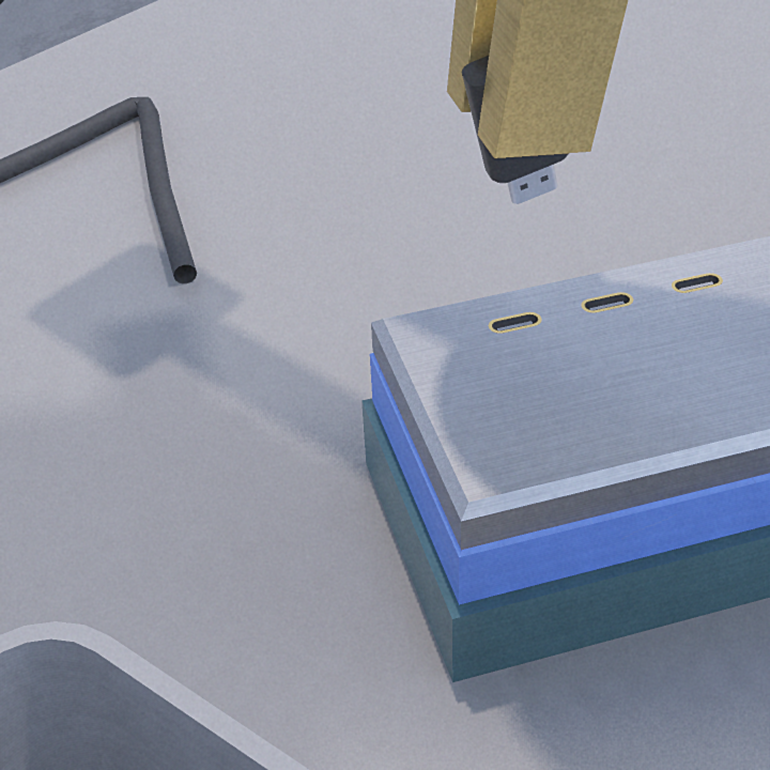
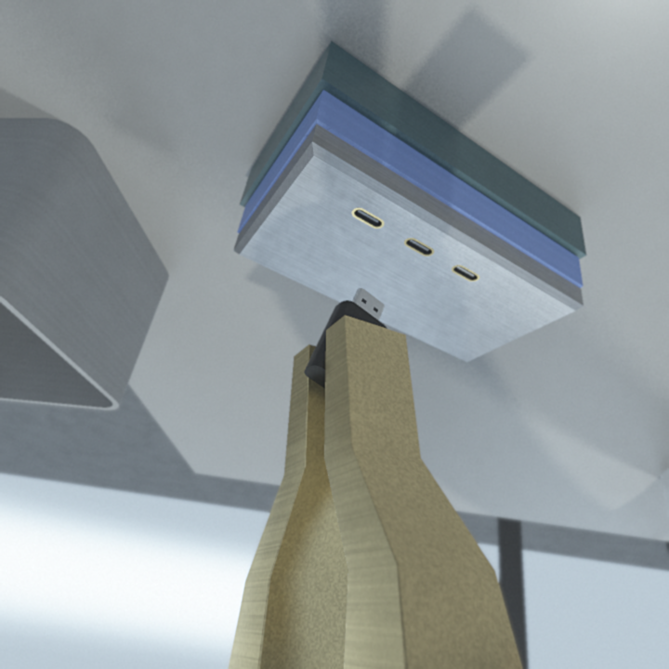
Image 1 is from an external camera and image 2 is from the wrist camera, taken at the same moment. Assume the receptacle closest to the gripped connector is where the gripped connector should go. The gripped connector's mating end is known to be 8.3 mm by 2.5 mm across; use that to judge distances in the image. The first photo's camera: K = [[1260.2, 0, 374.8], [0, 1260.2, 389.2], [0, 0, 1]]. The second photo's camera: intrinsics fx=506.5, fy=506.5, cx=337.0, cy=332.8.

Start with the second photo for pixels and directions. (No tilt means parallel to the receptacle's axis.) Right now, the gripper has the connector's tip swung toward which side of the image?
Right
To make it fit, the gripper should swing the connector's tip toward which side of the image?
Left
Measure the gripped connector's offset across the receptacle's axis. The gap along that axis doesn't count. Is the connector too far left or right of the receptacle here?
right
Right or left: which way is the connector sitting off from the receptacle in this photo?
right
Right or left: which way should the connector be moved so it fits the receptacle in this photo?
left
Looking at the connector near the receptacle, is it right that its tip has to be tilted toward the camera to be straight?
Yes
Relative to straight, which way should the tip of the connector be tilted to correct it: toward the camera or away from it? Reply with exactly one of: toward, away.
toward
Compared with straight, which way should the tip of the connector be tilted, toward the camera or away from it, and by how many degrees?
Toward the camera, 5°
